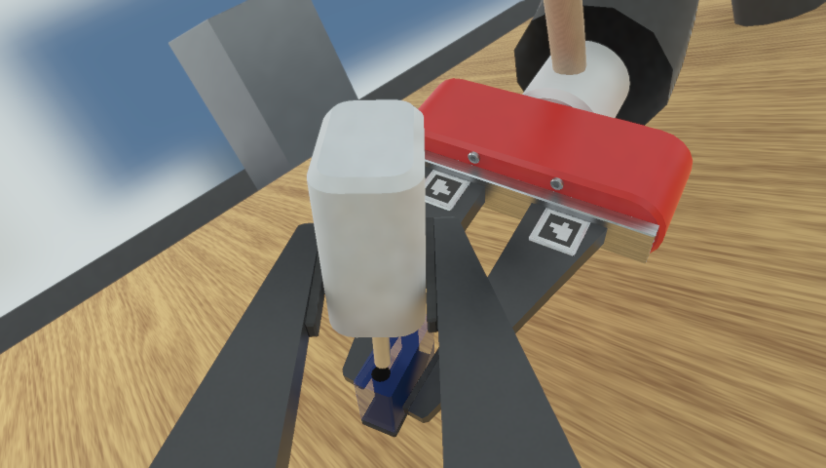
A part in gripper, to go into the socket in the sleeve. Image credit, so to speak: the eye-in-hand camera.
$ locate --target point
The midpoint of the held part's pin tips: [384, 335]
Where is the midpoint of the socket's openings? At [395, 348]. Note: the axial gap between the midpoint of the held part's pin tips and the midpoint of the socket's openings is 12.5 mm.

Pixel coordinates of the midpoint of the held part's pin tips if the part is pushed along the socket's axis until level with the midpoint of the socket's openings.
[388, 362]

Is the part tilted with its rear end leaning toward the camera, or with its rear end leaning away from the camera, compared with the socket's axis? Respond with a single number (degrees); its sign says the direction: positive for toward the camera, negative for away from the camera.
-4

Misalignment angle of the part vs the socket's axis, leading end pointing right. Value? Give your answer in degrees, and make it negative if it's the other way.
-2

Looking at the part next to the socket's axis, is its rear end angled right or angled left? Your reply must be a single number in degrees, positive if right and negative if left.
2

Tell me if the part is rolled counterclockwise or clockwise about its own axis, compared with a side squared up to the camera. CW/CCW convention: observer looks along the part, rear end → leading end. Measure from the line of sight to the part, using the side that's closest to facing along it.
clockwise

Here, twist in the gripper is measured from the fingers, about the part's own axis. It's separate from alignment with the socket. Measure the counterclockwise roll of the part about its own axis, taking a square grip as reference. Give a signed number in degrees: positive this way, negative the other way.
0

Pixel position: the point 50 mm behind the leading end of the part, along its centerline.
[373, 183]

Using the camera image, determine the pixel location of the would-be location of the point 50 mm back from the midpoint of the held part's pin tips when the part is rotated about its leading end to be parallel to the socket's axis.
[366, 194]

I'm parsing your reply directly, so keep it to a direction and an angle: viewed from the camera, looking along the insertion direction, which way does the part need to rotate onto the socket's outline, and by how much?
clockwise 25°

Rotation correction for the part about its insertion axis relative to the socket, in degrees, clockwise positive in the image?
+25

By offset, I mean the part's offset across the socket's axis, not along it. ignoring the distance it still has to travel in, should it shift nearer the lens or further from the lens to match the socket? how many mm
further from the lens, 4.5 mm

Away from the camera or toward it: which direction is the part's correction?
Away from the camera.

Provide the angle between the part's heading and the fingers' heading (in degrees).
96 deg

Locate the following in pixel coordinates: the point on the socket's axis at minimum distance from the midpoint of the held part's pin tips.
[392, 321]

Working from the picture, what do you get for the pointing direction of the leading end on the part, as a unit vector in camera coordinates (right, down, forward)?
[0.02, 0.79, 0.61]
